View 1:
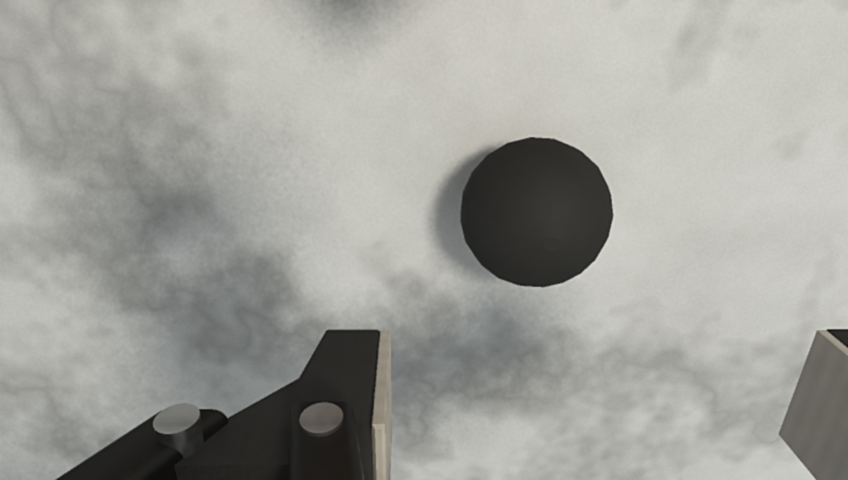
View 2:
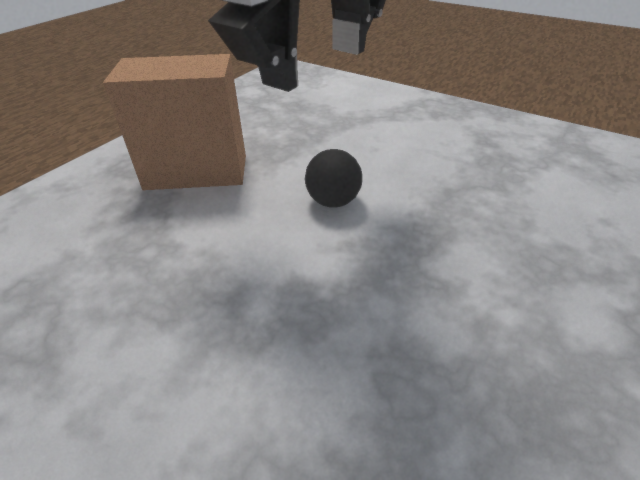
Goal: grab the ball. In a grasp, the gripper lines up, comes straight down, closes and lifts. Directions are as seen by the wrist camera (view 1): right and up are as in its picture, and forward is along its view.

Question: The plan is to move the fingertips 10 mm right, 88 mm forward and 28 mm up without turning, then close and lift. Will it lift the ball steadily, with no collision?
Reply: Yes.

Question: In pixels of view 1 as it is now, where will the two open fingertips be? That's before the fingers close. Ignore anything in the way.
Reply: (440, 221) and (637, 221)
